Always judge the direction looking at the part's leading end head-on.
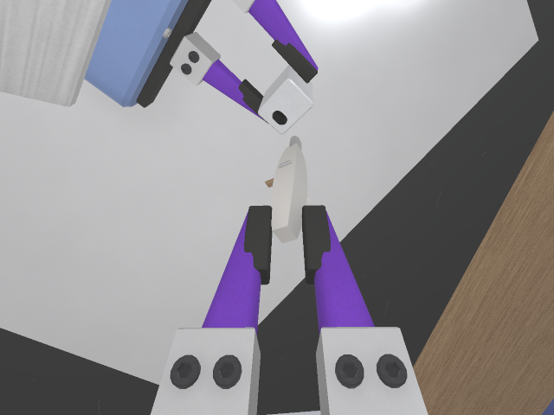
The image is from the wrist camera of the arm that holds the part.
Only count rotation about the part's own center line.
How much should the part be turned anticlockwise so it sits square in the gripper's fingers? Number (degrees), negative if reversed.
27.7
